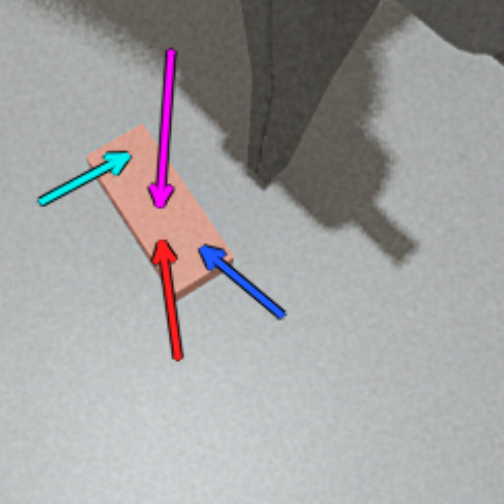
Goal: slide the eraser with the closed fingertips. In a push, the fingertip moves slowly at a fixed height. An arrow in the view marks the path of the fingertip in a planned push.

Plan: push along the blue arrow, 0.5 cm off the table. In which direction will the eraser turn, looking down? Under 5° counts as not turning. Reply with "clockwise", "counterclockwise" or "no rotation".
no rotation
